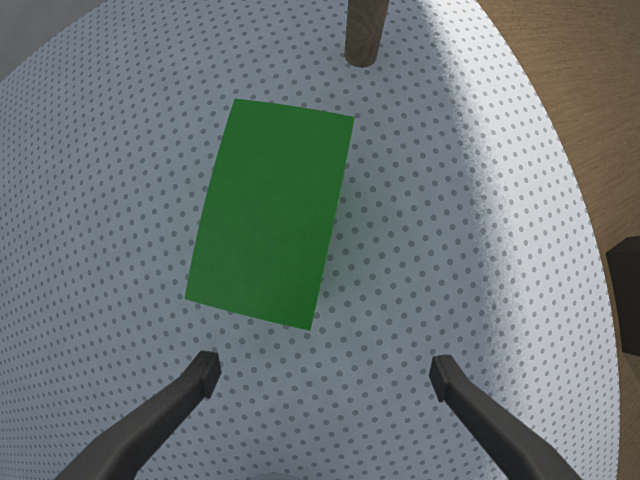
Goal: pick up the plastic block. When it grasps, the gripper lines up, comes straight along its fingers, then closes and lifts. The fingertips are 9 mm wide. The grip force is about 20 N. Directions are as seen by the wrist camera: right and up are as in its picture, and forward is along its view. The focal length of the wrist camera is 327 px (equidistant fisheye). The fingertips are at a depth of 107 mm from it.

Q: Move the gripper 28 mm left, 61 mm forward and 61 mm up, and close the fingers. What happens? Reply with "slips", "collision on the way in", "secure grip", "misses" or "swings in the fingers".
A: secure grip

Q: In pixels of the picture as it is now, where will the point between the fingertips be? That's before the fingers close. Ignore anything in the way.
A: [270, 207]

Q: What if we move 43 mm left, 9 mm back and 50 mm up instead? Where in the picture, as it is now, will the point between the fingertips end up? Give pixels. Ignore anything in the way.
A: [188, 222]

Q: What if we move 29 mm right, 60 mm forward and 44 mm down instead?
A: [375, 397]

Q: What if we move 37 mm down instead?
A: [324, 452]
